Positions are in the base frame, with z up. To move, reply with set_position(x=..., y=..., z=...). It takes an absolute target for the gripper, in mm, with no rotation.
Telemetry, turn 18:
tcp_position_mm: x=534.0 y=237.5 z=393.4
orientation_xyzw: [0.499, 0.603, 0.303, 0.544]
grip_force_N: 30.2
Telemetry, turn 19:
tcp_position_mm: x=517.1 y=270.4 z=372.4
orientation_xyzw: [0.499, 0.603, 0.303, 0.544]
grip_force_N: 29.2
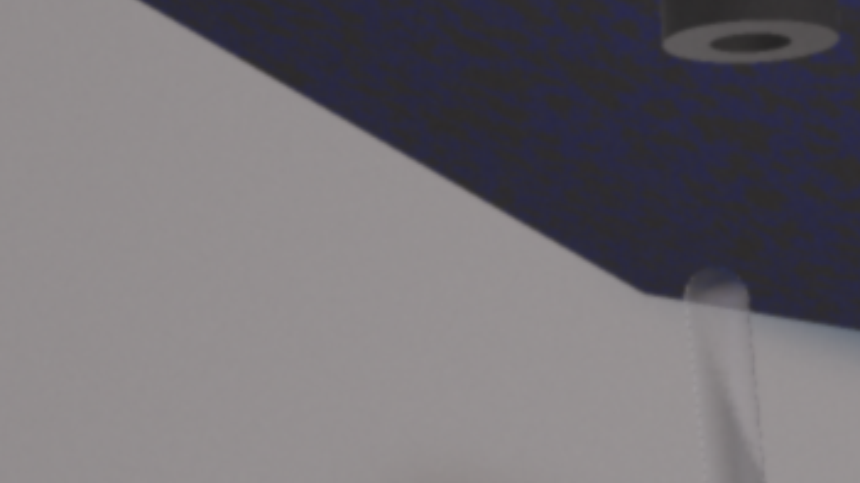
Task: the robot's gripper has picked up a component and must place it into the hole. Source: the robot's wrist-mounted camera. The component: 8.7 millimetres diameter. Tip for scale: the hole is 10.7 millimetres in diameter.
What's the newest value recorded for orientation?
[0.499, 0.603, 0.303, 0.544]
